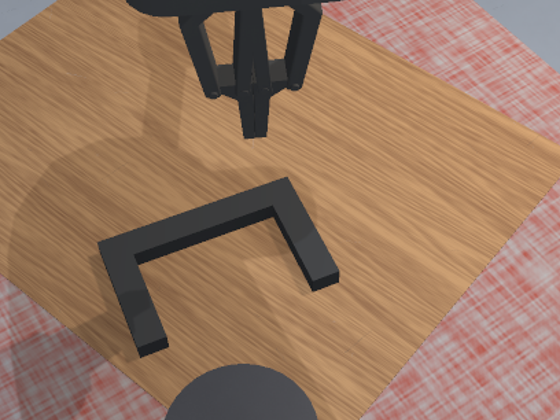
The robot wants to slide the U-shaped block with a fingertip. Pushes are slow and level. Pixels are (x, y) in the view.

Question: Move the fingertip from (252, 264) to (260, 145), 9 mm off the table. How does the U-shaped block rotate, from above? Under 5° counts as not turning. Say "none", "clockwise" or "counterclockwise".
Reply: counterclockwise
